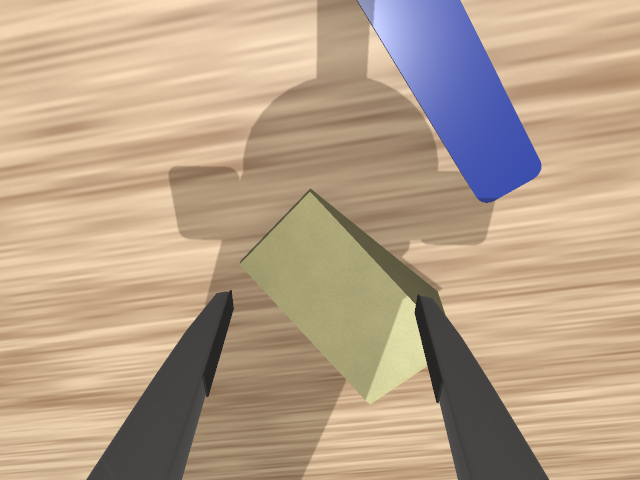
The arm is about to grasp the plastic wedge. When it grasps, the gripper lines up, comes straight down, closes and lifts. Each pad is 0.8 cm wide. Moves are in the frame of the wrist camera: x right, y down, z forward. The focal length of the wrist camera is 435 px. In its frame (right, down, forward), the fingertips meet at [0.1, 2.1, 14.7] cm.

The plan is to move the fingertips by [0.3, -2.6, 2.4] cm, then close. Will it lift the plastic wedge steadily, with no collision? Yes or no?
No

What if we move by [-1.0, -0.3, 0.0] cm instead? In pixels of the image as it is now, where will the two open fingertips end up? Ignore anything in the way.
[202, 291] and [385, 295]

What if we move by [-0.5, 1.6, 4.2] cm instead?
[240, 323] and [382, 326]

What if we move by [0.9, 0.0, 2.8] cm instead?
[269, 289] and [423, 293]
